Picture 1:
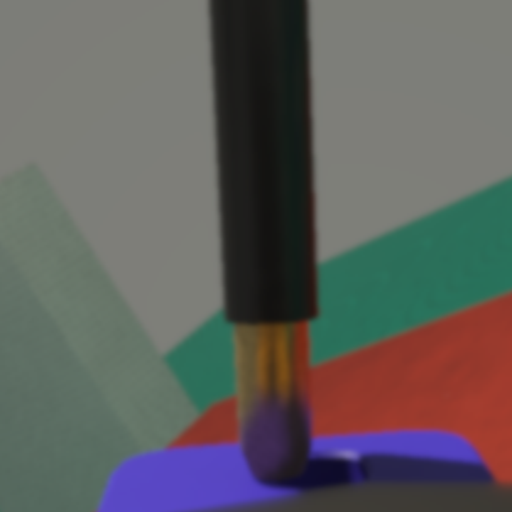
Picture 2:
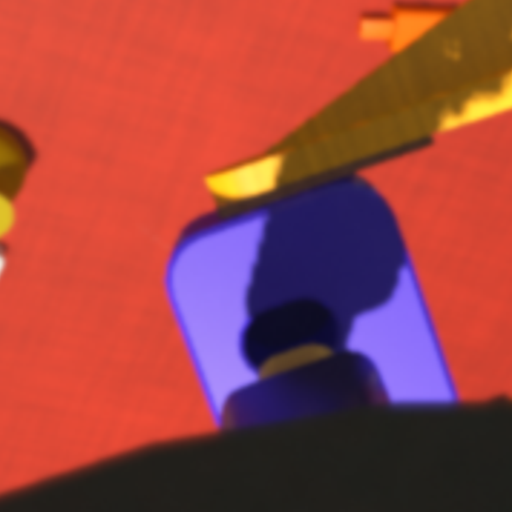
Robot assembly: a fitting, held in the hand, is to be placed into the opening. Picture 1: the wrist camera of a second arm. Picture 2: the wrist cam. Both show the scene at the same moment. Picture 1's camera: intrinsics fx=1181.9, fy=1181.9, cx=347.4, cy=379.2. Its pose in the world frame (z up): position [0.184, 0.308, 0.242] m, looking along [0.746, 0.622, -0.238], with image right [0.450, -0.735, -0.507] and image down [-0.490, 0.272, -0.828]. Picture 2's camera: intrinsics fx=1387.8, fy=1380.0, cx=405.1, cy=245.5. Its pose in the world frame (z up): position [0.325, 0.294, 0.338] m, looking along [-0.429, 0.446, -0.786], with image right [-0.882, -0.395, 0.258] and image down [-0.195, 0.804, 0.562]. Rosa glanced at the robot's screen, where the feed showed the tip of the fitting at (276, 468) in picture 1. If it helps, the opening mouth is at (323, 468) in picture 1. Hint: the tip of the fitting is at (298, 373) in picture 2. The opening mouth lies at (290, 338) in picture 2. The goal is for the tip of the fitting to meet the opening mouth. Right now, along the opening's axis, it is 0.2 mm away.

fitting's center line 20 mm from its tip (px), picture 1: (268, 261)
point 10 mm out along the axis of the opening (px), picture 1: (316, 367)
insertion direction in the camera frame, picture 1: [0.05, 0.97, 0.22]
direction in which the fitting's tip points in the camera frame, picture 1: [0.03, 0.98, 0.22]
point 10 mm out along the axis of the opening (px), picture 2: (293, 357)
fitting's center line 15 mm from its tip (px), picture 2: (302, 402)
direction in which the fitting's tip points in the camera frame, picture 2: [-0.11, -0.13, 0.99]
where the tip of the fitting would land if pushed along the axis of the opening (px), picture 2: (298, 372)
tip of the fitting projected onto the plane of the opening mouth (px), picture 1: (277, 470)
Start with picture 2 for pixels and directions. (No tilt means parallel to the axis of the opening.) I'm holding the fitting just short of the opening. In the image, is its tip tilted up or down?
Down
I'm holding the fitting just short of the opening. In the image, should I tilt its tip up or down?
Up
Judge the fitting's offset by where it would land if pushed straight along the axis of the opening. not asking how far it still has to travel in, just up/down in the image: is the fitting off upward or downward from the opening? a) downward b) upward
a
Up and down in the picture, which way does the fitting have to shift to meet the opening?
Up
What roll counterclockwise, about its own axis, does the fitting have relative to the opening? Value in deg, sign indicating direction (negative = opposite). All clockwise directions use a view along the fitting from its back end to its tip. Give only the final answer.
0
